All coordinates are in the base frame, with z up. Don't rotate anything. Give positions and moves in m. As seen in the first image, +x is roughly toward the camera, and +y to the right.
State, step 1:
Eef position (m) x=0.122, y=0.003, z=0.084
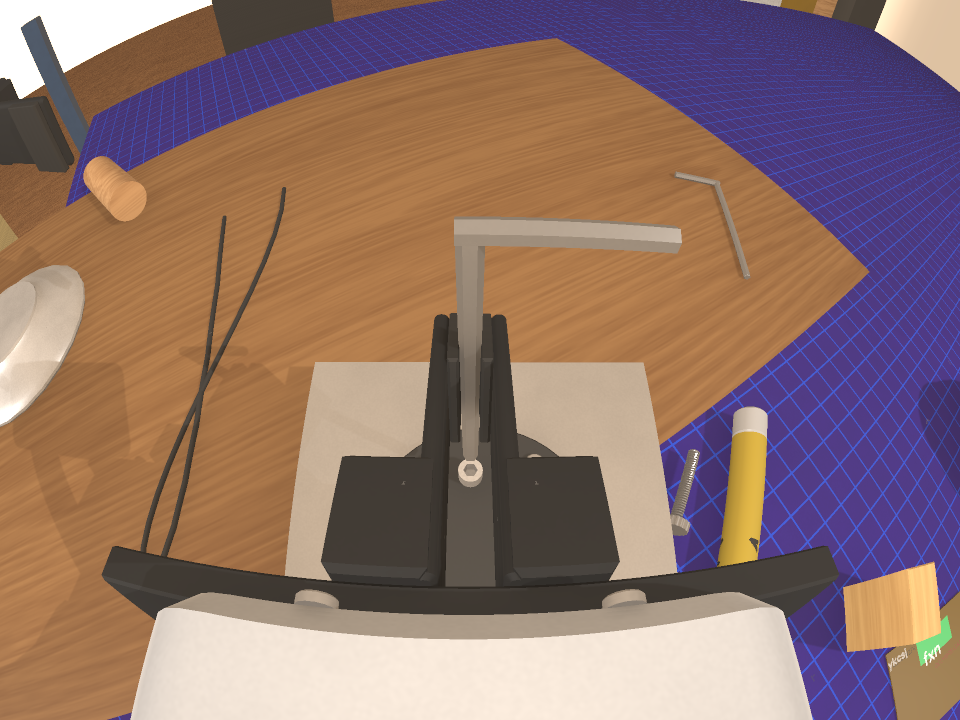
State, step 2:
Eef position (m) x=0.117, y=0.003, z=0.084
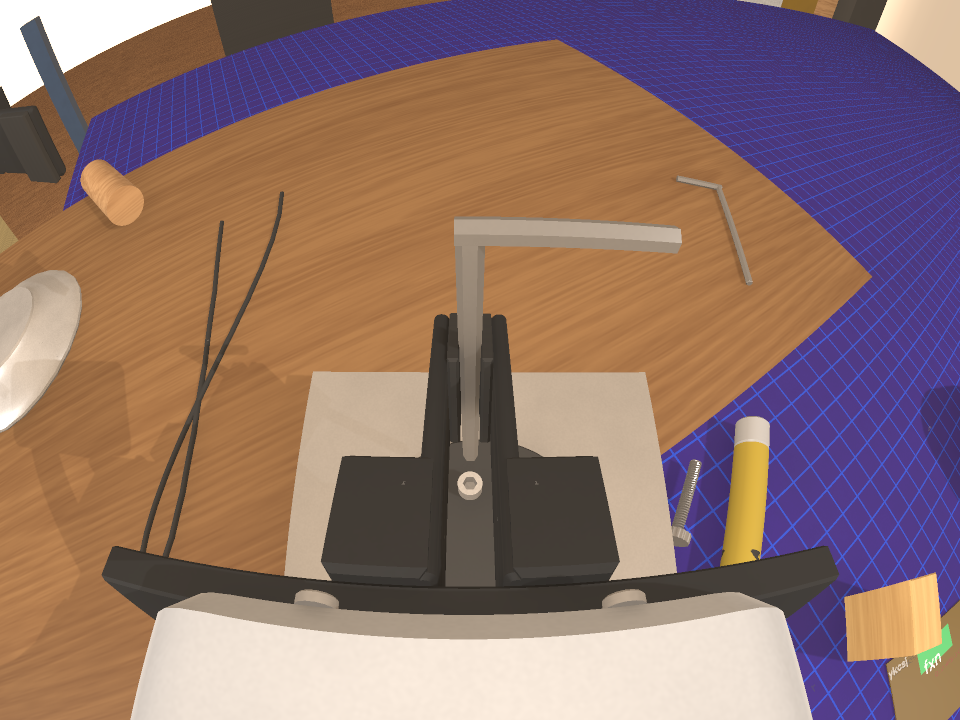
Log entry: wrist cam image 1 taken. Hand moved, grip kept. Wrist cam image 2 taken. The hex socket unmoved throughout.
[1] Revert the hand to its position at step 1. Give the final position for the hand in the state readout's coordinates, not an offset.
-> x=0.122, y=0.003, z=0.084
